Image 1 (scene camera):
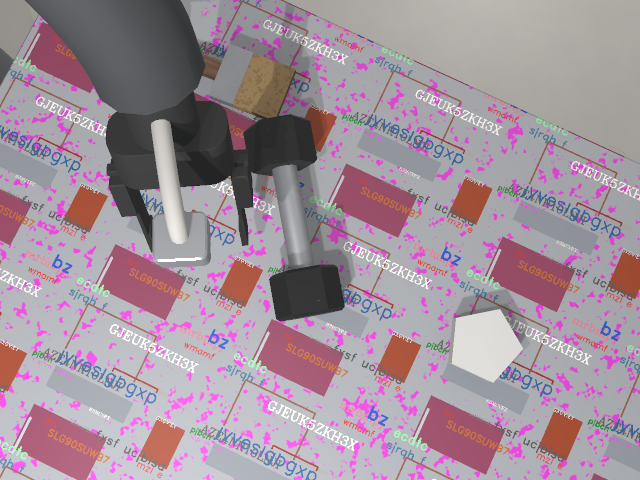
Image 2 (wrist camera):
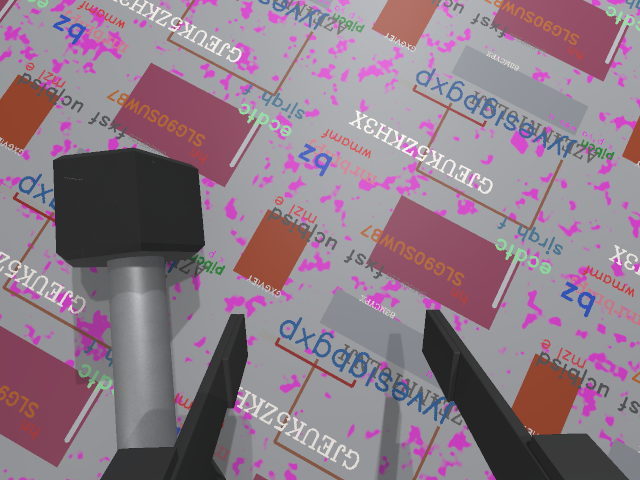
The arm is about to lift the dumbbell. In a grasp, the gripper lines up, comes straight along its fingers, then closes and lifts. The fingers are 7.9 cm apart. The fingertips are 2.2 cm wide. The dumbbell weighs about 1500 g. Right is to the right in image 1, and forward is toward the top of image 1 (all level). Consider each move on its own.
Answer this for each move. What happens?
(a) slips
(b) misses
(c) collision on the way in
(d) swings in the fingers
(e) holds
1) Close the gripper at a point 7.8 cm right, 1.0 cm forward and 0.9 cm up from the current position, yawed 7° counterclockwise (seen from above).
b
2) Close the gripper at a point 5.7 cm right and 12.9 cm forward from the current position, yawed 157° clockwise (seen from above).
a
